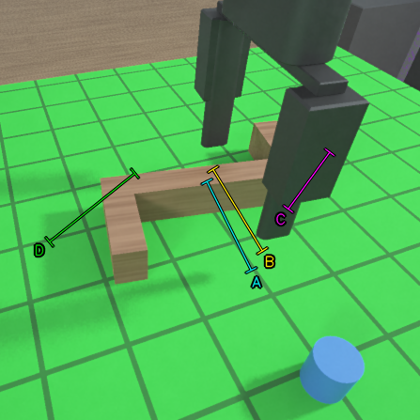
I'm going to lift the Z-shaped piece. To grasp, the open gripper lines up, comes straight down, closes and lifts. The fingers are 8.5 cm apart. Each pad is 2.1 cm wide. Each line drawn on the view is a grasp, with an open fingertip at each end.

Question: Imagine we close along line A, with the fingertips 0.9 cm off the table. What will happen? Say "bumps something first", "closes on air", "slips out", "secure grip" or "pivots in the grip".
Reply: secure grip
